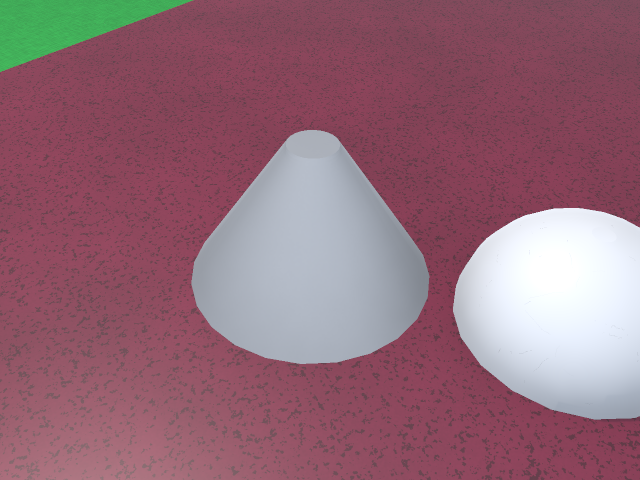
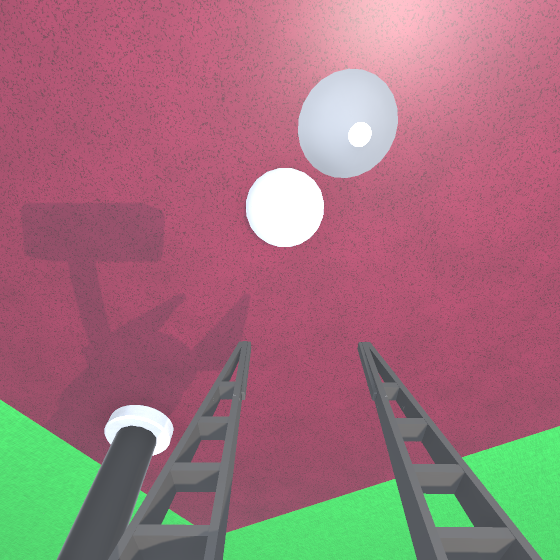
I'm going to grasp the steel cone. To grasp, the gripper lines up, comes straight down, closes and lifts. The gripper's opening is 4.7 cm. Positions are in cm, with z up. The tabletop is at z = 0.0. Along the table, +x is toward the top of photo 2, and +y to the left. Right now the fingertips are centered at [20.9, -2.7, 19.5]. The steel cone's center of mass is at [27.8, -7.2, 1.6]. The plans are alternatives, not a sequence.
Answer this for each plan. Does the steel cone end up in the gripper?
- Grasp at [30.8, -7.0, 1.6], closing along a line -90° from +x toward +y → No.
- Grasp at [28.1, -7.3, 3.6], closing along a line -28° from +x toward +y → No.
